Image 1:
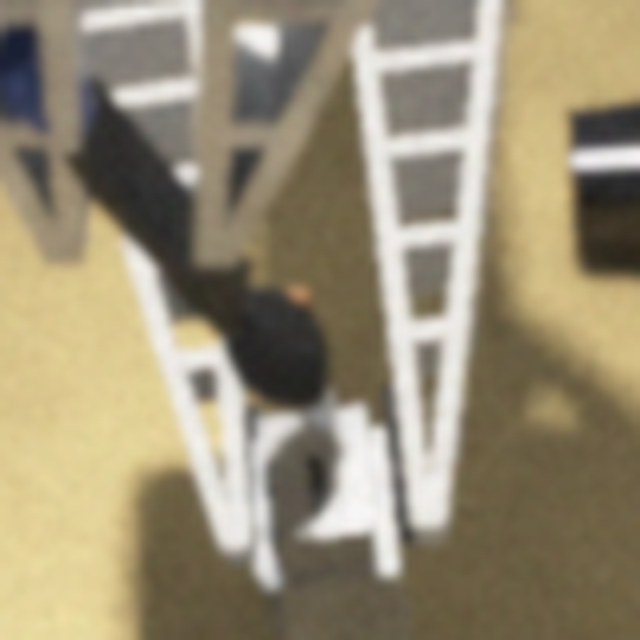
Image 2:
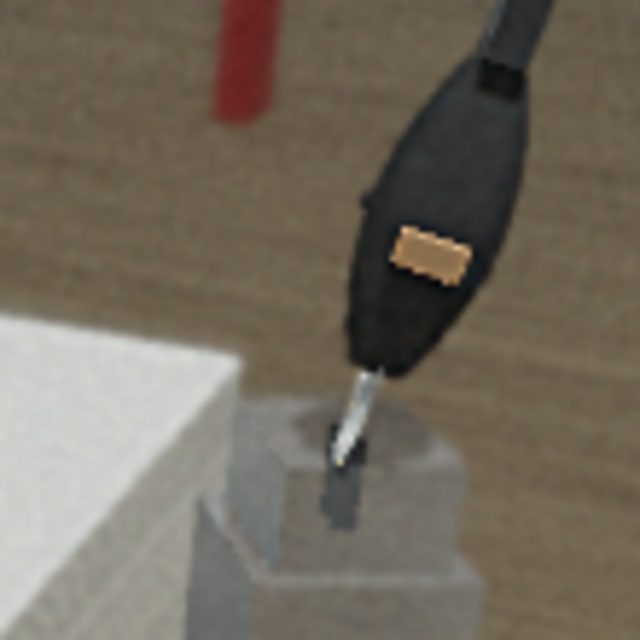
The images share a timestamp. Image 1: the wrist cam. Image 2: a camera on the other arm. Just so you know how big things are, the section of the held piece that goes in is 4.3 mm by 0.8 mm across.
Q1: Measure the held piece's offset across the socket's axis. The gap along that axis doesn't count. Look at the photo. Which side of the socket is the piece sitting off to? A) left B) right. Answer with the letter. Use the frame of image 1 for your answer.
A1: B
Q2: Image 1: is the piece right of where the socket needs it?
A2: yes
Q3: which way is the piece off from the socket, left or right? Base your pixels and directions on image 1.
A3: right
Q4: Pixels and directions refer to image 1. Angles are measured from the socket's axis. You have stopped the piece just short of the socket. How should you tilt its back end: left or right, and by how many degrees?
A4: Right, 17°
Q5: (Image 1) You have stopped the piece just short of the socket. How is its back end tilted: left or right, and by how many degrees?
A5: Left, 17°
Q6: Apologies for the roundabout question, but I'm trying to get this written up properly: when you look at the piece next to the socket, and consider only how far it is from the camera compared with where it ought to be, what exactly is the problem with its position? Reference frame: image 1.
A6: It's too far from the camera
